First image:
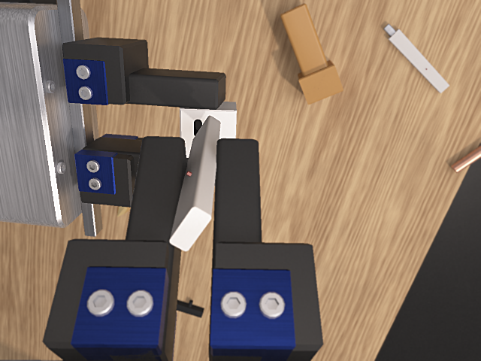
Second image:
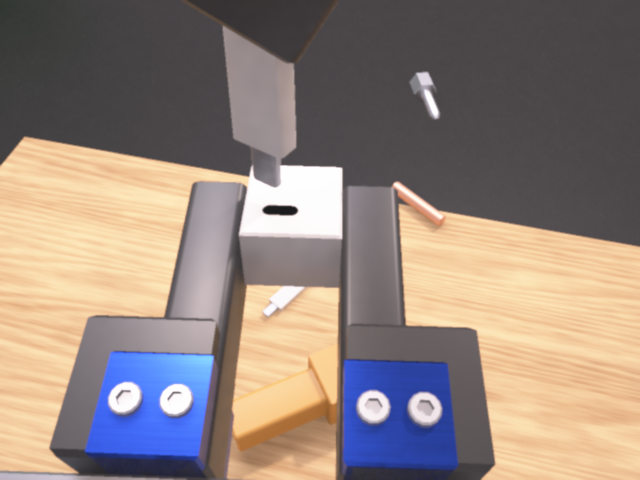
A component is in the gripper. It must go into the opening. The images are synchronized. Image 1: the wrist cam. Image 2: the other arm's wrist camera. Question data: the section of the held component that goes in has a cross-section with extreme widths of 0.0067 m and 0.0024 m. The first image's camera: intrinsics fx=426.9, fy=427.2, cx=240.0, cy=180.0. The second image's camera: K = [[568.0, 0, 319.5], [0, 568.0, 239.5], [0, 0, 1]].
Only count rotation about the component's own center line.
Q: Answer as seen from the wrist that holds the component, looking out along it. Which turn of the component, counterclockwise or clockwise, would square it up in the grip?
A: counterclockwise

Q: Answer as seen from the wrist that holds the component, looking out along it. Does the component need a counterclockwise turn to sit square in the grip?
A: yes
